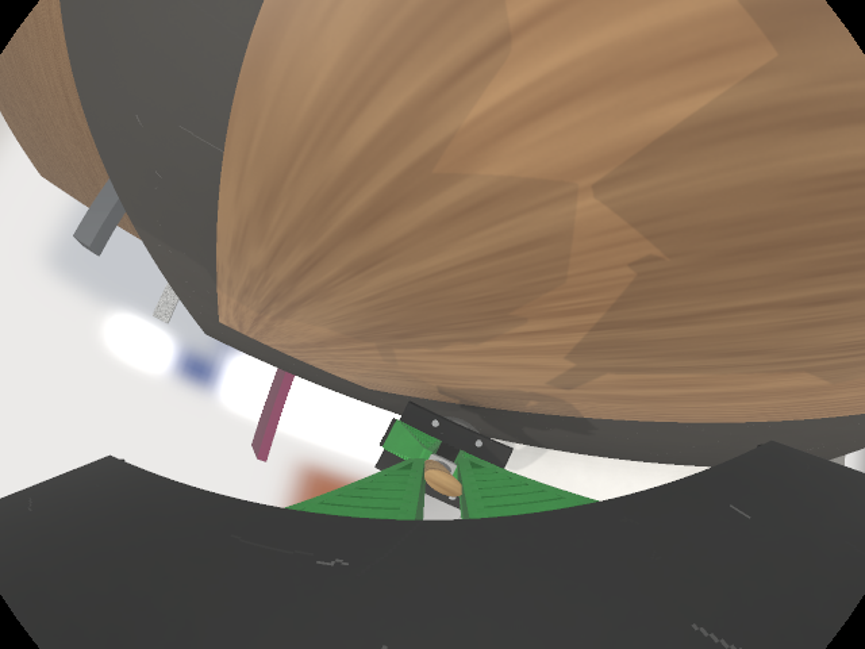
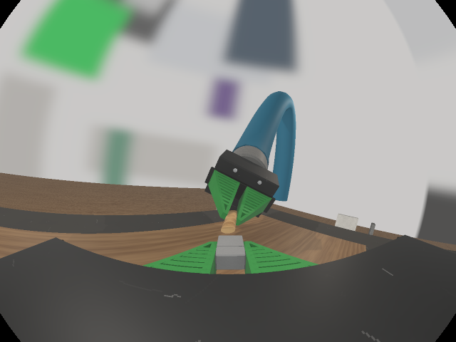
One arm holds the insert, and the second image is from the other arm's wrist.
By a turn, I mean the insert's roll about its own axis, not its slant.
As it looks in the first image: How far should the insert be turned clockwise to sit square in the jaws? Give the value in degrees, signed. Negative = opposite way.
-32
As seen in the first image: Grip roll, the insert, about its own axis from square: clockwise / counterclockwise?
Clockwise
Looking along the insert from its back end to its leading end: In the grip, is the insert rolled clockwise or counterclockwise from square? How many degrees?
Clockwise, 32°
